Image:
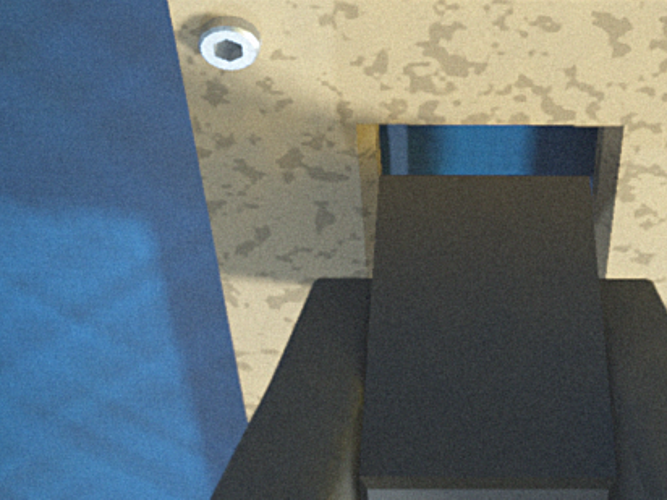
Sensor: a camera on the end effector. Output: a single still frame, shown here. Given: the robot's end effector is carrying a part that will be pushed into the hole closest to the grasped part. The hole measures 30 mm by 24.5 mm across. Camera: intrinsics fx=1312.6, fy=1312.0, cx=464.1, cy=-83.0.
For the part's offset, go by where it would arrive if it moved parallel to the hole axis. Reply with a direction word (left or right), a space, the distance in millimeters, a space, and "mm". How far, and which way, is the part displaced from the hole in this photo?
left 1 mm

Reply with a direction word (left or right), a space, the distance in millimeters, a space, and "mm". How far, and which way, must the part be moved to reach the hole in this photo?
right 1 mm
